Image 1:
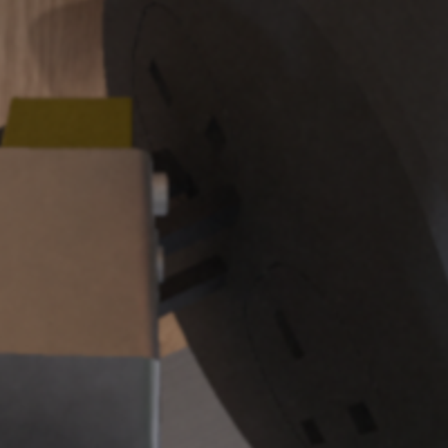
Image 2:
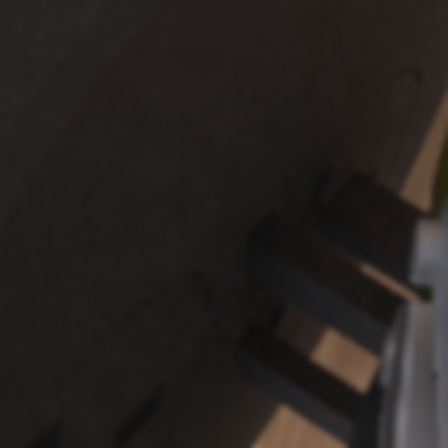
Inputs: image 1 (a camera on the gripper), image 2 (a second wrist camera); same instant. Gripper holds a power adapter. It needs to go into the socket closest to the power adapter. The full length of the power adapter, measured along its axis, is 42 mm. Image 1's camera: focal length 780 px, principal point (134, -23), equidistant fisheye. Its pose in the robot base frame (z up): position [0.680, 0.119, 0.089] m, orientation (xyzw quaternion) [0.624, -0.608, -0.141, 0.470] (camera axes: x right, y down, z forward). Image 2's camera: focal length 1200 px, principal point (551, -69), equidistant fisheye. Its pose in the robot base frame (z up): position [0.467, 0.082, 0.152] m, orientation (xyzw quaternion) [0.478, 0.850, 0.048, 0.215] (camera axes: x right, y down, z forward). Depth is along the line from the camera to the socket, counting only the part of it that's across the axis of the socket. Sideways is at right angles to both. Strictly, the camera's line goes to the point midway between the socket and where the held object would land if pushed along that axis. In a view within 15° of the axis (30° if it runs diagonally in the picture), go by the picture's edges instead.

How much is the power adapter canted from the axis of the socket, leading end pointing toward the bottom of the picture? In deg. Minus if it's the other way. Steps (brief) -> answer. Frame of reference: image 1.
Leading end at (199, 198)
10 mm back along its center line: (149, 220)
If it were straight, that would be at (147, 218)
The difference has a component of 2.8 px toward the bottom of the picture
At about 5.77 px/mm, that's 2.8 / 5.77 = 0.5 mm
Its rear end leans asin(0.5 / 10) = 3° that way, so its leading end points toward the top of the picture
Answer: -3
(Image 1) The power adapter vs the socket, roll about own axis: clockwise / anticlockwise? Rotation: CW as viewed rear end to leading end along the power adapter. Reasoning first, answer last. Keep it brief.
Across its leading end, its midline runs from (168, 153) to (234, 247)
Matched to the socket, that would run from (169, 144) to (231, 254)
So it's rolled about 15° anticlockwise
Answer: Anticlockwise
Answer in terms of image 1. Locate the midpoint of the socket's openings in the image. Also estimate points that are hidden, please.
(178, 118)
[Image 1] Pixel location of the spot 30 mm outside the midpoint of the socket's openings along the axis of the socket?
(14, 172)
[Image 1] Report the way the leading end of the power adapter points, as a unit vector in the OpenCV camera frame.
[0.89, -0.29, 0.35]
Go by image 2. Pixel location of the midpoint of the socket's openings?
(333, 219)
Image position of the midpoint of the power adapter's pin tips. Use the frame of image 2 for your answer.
(298, 241)
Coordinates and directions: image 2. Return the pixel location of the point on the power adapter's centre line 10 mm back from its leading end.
(373, 288)
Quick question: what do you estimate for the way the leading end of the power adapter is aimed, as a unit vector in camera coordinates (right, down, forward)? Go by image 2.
[-0.86, -0.46, 0.22]
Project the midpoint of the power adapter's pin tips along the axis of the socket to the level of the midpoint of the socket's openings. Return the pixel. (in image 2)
(292, 237)
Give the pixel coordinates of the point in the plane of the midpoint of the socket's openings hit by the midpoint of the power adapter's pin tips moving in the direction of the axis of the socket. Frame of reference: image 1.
(204, 196)
